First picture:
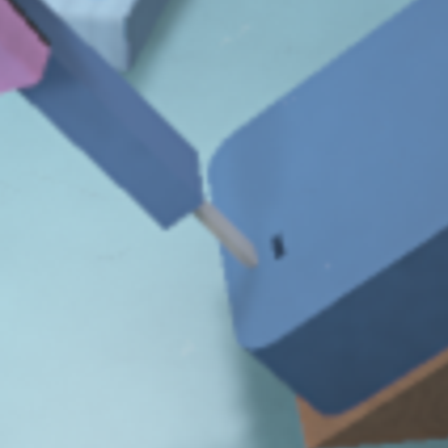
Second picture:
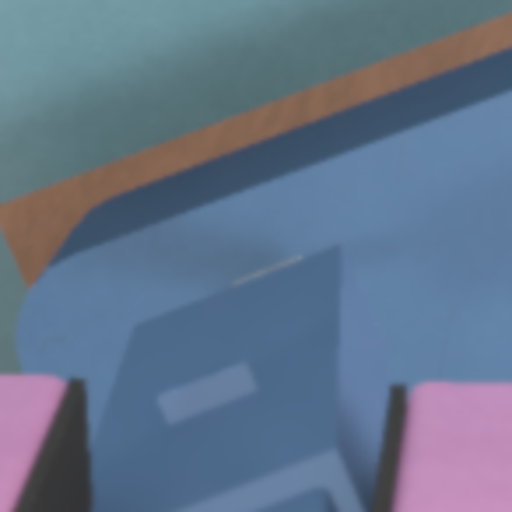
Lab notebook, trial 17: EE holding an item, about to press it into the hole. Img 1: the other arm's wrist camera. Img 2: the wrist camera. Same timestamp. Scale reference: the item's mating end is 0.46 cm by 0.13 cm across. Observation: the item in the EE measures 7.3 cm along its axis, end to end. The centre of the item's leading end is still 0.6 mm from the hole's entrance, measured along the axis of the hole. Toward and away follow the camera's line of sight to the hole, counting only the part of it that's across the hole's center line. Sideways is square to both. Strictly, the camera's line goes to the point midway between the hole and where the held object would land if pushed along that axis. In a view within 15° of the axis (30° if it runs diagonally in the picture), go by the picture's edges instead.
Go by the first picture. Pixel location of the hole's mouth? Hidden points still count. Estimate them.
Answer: (278, 246)

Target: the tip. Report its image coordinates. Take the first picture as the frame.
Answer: (254, 260)

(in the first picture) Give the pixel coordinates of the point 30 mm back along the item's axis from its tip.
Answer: (108, 119)

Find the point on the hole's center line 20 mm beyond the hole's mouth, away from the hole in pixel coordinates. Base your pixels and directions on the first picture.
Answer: (184, 158)

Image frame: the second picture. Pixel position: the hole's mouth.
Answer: (298, 324)

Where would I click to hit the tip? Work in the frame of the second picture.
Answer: (270, 275)

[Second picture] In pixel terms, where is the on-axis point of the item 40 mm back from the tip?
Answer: (240, 474)

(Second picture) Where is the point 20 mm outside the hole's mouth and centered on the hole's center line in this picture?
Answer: (270, 422)

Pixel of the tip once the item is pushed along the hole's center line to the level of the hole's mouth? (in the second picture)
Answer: (271, 272)

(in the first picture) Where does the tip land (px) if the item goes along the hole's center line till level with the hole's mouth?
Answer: (256, 262)

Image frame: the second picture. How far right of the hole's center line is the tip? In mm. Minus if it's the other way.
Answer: -2.5

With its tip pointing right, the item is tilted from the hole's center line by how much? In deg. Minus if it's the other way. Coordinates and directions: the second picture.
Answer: -2

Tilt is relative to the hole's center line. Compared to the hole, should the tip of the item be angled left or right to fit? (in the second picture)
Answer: Right.

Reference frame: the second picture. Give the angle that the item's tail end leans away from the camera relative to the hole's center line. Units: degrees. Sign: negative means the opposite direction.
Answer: -2

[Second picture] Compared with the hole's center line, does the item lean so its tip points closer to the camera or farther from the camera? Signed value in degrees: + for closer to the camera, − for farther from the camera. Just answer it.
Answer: -2

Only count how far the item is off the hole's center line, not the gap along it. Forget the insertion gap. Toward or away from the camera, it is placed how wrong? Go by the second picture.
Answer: Too much toward the camera

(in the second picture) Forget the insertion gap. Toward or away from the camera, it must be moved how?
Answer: Away from the camera

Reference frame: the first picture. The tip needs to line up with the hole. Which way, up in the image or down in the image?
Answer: Up

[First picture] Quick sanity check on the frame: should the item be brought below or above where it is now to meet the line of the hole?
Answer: Above

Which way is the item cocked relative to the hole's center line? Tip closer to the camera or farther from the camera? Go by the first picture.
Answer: Closer

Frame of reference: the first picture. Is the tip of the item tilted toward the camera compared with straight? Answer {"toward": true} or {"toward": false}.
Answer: {"toward": true}
